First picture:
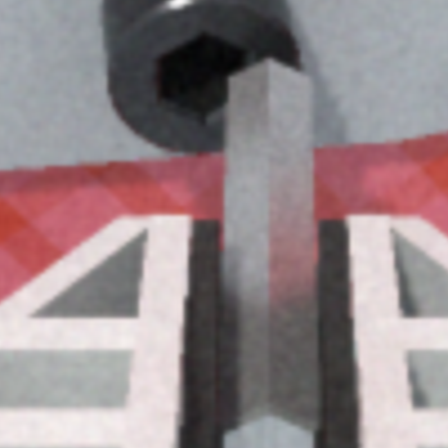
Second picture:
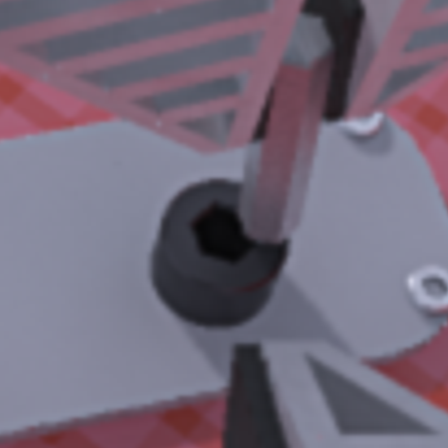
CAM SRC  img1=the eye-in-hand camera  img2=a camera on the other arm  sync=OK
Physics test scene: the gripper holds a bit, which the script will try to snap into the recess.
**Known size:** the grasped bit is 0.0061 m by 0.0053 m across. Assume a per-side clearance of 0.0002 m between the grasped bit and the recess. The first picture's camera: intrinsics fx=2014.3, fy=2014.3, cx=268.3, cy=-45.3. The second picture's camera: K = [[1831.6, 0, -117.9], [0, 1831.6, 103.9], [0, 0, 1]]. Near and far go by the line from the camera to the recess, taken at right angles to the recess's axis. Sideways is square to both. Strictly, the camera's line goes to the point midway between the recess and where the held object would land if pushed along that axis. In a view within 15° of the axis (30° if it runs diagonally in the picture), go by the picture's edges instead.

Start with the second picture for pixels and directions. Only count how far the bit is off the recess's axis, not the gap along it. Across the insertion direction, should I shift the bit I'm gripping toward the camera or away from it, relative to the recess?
I should shift it toward the camera.
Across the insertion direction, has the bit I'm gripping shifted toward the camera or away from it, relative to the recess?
It has shifted away from the camera.
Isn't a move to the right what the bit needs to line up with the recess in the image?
No
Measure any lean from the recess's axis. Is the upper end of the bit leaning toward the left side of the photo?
Yes
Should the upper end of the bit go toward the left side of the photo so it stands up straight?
No
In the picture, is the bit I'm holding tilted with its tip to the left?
No
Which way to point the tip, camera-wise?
Toward the camera.
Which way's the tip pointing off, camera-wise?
Away from the camera.
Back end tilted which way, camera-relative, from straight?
Toward the camera.
